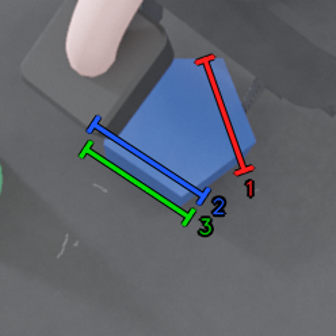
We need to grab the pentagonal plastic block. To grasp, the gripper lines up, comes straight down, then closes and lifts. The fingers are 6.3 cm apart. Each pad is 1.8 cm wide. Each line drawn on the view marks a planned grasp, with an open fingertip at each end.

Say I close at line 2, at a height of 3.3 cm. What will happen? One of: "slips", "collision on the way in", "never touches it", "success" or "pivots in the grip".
never touches it
